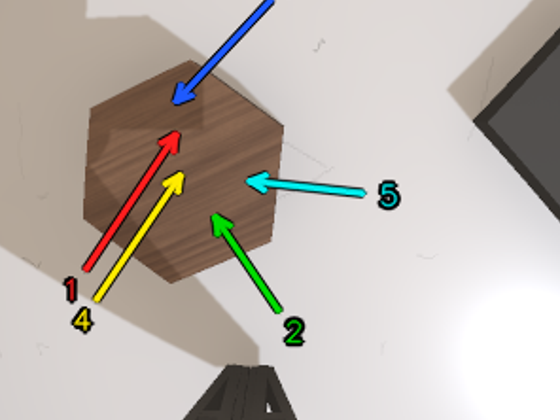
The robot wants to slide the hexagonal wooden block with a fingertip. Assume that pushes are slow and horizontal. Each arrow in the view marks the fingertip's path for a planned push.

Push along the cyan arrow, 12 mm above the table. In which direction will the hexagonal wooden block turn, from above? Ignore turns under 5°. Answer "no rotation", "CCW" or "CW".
no rotation
